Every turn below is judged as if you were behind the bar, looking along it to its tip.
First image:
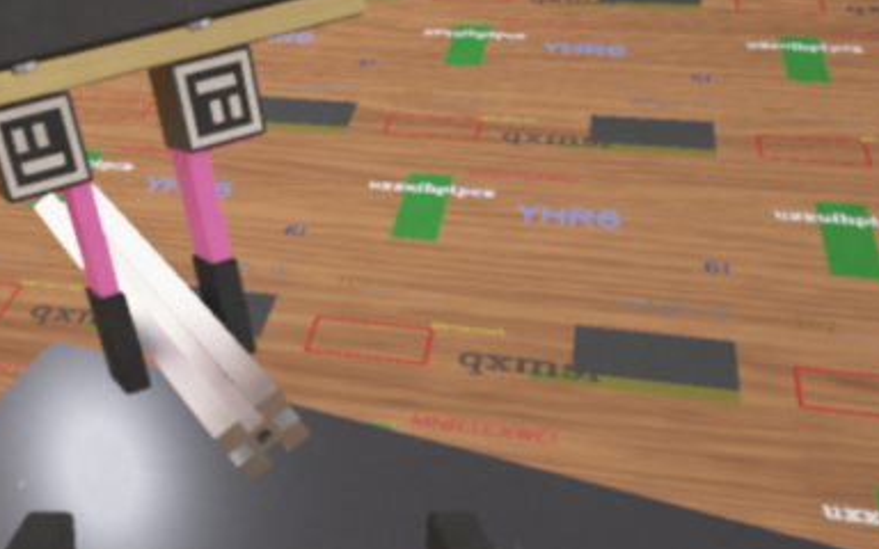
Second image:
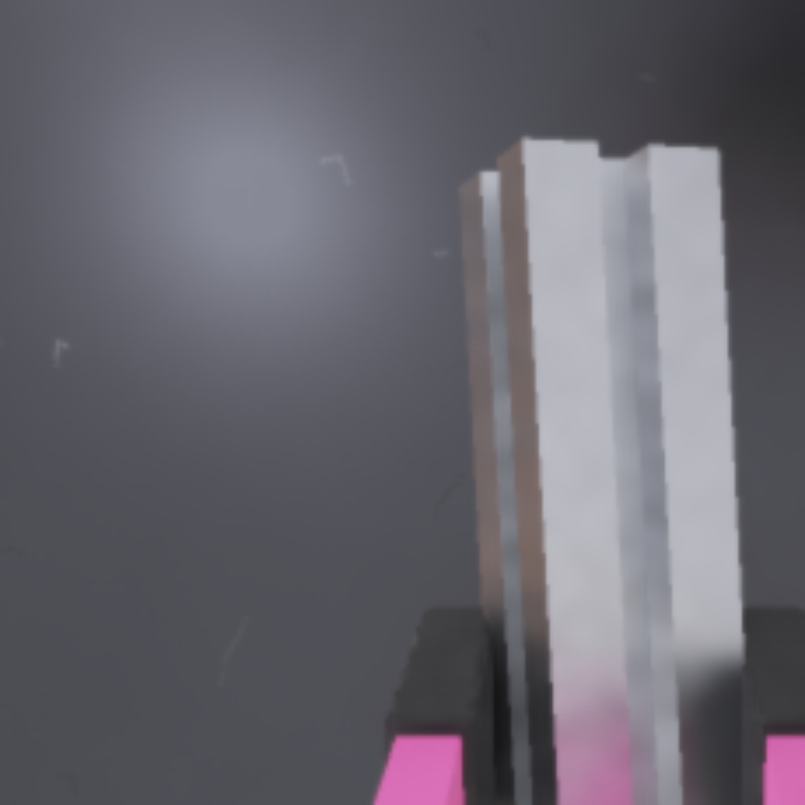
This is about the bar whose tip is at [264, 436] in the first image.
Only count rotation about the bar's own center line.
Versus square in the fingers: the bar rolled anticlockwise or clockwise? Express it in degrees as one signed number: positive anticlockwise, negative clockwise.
-23
